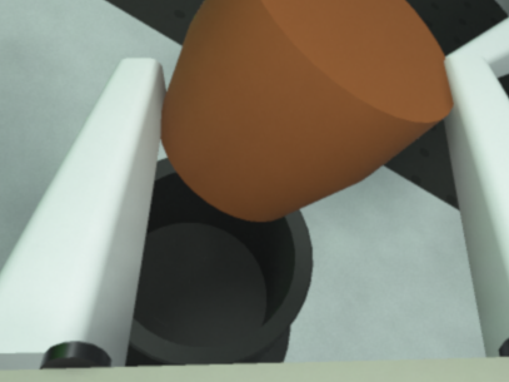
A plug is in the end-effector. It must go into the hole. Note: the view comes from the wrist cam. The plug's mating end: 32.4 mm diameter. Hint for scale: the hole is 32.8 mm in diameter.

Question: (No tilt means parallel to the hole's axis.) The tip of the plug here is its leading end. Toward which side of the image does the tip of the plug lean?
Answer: Left
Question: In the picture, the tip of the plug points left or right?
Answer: left
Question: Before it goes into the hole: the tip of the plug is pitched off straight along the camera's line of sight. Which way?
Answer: Toward the lens
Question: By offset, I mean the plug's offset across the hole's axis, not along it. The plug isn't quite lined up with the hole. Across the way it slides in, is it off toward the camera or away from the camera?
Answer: away
